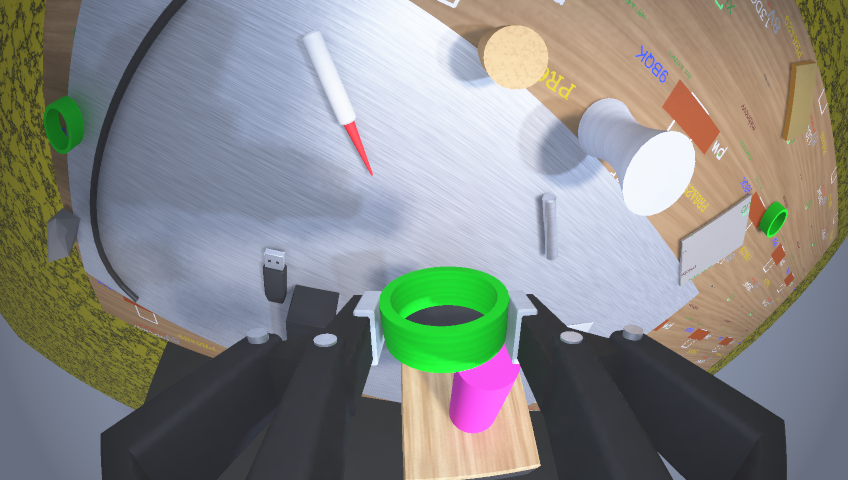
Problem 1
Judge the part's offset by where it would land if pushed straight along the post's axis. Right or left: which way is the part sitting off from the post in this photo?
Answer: left

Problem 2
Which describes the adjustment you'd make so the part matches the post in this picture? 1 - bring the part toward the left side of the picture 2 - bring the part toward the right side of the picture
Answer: 2

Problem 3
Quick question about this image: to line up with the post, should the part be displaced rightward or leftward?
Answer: It should be displaced rightward.

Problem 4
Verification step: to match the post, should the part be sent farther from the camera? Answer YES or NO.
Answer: YES

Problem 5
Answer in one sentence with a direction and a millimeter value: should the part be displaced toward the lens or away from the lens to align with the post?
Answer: It should be displaced 9.0 mm away from the lens.

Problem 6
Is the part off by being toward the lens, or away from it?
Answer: Toward the lens, 9.0 mm.

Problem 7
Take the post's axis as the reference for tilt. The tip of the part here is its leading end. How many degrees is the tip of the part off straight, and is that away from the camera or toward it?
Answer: 18°, toward the camera

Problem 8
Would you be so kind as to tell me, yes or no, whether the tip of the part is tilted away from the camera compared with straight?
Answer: No

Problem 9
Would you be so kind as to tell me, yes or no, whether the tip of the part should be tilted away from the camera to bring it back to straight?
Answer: Yes

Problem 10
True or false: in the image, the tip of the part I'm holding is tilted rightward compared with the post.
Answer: True
